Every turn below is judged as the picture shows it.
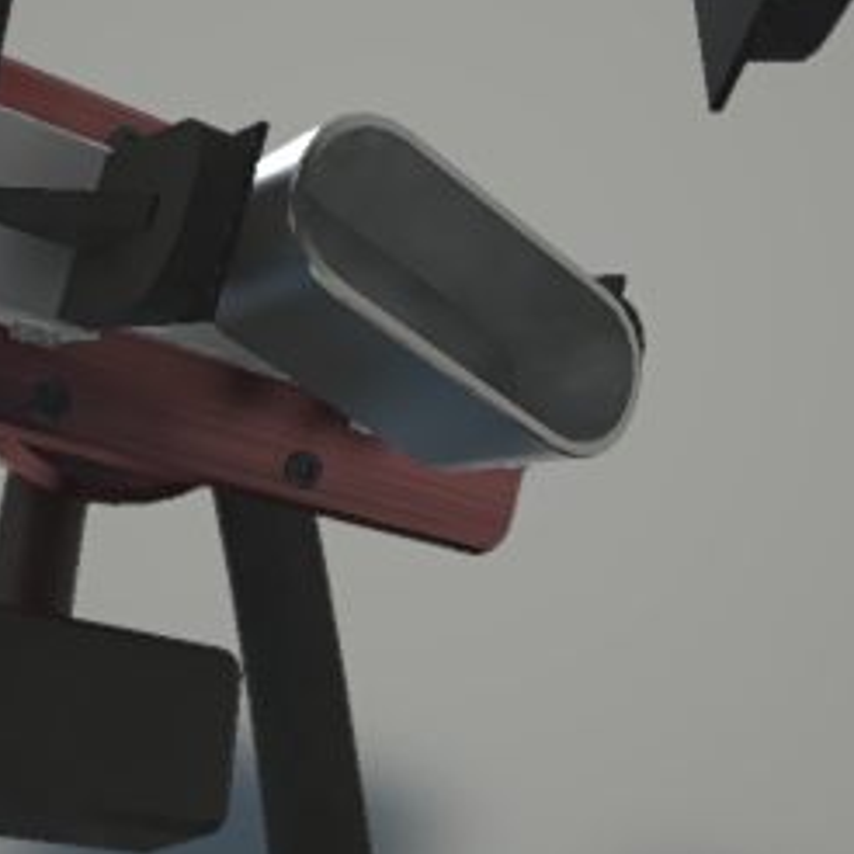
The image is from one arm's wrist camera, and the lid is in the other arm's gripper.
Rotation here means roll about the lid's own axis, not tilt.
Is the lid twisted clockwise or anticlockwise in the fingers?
clockwise
